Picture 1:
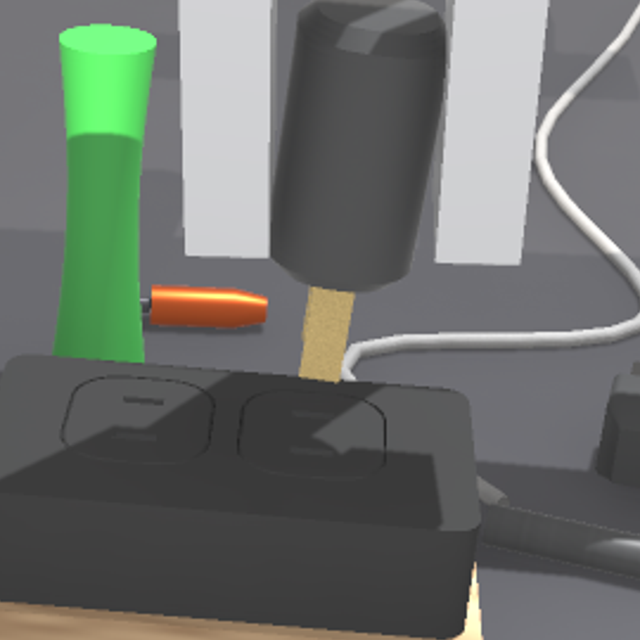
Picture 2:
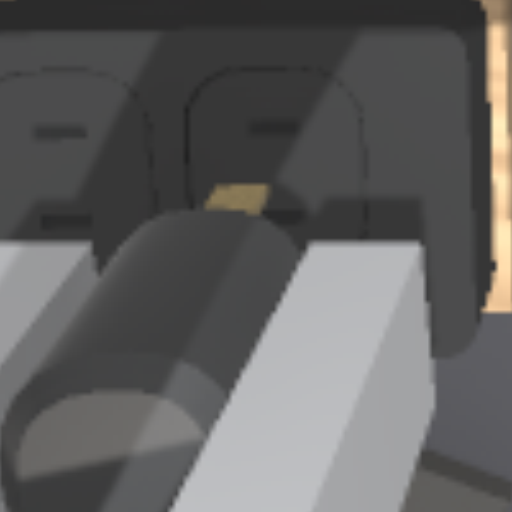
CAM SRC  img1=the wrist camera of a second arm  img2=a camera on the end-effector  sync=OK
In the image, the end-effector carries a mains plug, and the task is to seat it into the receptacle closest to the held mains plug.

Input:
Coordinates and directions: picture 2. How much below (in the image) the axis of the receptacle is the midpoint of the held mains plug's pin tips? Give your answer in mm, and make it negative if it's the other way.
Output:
3.1
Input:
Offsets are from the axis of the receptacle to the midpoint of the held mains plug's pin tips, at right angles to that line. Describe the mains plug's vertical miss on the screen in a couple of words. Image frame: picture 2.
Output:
Too far down
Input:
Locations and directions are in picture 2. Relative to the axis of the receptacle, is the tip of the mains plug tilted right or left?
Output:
left
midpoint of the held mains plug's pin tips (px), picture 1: (319, 360)
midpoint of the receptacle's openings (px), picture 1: (312, 433)
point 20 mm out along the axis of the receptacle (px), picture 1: (323, 321)
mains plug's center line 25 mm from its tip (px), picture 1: (344, 214)
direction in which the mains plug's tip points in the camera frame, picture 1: [-0.12, 0.84, 0.52]
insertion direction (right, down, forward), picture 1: [-0.06, 0.86, 0.50]
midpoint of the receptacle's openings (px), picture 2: (276, 172)
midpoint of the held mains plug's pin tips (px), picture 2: (246, 236)
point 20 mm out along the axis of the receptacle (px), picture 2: (233, 229)
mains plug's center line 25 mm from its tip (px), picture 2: (198, 327)
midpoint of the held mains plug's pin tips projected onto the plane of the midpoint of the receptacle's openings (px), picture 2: (277, 194)
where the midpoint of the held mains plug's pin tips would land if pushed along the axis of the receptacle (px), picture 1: (312, 441)
